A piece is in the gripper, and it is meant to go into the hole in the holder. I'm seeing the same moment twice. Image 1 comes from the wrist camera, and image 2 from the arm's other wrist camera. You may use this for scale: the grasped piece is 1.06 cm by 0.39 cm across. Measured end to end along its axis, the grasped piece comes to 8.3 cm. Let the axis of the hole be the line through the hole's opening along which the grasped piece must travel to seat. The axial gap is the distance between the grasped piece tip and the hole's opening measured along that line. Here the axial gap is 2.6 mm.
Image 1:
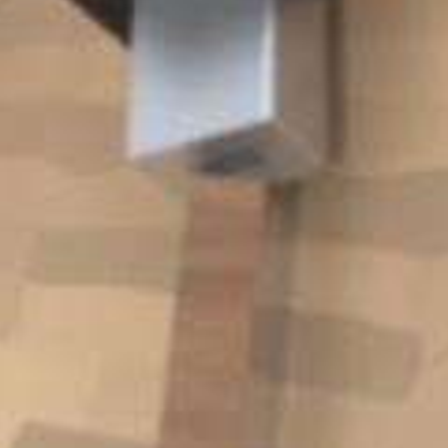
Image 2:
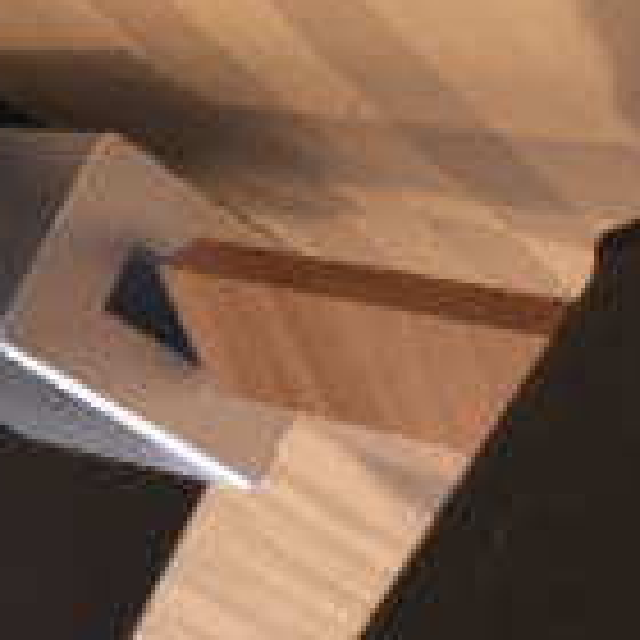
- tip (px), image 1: (227, 183)
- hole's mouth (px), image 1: (226, 165)
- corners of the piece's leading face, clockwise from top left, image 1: (190, 173), (265, 180), (264, 192), (190, 185)
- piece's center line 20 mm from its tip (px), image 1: (213, 315)
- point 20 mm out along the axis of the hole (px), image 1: (224, 295)
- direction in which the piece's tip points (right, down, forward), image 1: [0.10, -0.92, 0.37]
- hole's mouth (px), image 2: (186, 316)
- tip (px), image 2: (206, 315)
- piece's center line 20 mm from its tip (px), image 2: (379, 350)
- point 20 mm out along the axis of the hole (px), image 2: (335, 337)
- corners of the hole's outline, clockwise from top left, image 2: (136, 241), (266, 322), (233, 388), (101, 309)
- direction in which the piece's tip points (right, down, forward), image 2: [-0.71, -0.14, 0.69]
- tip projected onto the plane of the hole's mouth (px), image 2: (187, 312)
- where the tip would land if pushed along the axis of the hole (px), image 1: (227, 166)
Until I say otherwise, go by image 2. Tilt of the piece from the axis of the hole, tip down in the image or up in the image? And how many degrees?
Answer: 2 degrees up
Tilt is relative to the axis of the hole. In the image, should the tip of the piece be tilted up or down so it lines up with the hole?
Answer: down
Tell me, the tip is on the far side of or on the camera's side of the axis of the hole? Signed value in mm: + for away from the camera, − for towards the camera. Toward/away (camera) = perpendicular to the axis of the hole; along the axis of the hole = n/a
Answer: 0
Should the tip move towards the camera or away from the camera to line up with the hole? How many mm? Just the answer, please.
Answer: 0 mm
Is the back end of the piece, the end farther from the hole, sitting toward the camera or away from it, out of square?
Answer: Away from it
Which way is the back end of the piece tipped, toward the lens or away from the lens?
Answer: Away from the lens
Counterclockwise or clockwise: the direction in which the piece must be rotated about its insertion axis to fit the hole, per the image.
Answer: counterclockwise
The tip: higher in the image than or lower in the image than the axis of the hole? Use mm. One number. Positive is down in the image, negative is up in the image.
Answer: 0
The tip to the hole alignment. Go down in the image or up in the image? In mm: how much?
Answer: 0 mm
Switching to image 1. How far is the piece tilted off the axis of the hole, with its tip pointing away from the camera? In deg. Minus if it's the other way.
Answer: -3
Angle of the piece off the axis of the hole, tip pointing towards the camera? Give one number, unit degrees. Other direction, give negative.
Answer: 3
